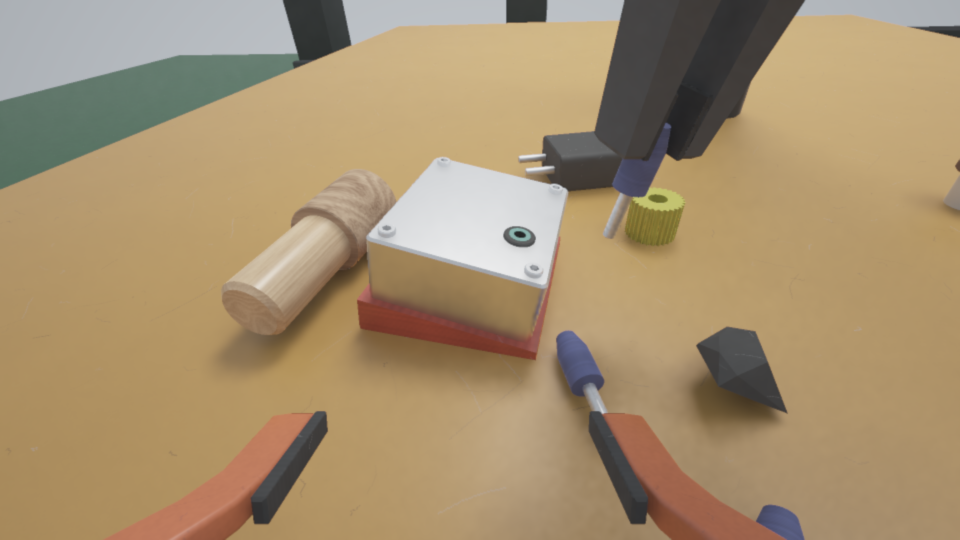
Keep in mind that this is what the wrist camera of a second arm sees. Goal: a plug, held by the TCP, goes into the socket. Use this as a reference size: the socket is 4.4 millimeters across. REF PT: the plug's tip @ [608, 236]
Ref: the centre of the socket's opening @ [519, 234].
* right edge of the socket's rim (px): [526, 236]
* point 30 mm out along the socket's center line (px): [539, 151]
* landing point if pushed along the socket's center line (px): [602, 249]
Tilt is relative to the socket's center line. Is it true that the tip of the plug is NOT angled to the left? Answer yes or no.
no
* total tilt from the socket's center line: 2 deg
